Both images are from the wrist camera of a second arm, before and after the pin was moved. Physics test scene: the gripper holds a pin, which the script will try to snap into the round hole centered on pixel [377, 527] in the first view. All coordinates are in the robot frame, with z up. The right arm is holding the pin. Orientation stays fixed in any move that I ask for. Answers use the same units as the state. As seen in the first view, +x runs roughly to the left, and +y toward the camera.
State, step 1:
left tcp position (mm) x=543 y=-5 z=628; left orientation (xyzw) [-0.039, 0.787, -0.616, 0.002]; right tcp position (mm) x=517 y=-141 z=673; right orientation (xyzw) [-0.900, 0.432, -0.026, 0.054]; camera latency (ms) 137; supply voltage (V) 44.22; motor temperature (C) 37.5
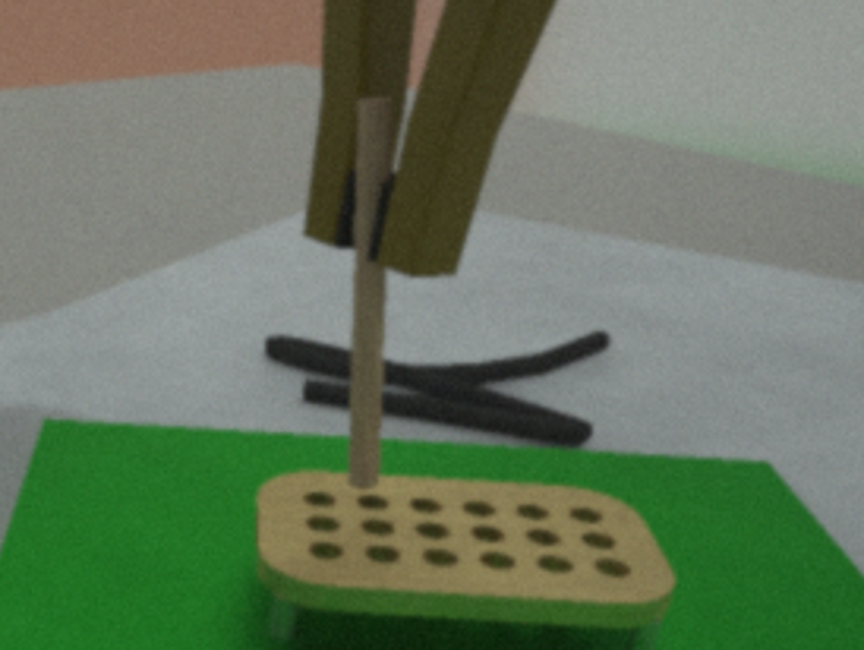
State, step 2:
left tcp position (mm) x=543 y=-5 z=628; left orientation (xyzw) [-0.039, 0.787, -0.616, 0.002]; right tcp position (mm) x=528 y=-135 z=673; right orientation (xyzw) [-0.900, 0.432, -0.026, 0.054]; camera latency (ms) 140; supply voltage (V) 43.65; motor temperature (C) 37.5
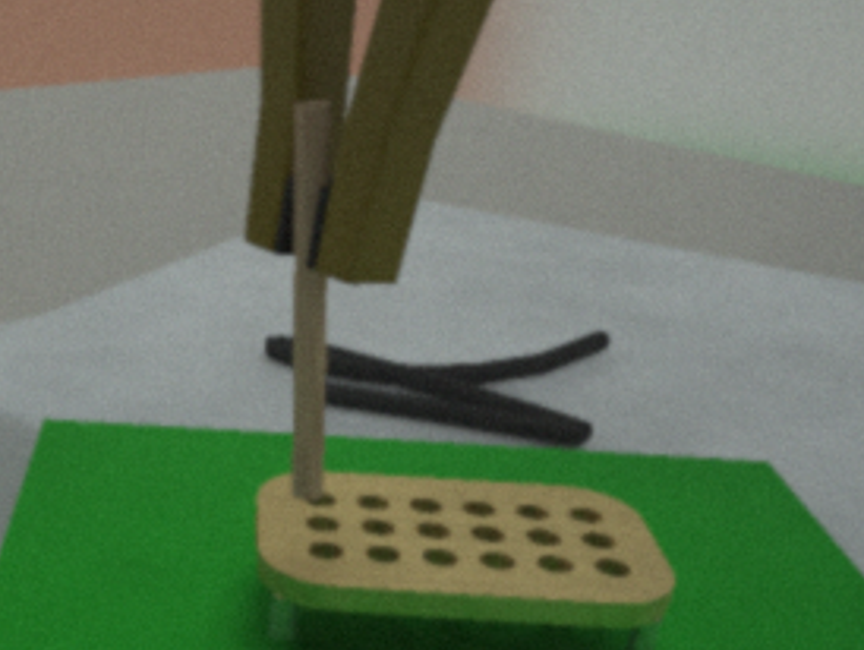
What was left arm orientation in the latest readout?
[-0.039, 0.787, -0.616, 0.002]

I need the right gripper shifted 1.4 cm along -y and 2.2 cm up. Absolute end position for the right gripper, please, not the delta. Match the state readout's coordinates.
x=528 y=-149 z=695
